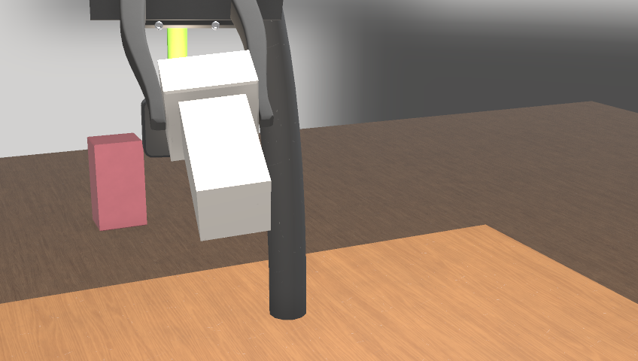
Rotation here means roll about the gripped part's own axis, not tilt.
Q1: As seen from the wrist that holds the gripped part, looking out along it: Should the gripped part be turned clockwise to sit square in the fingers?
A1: no

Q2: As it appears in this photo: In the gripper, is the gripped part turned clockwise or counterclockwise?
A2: counterclockwise
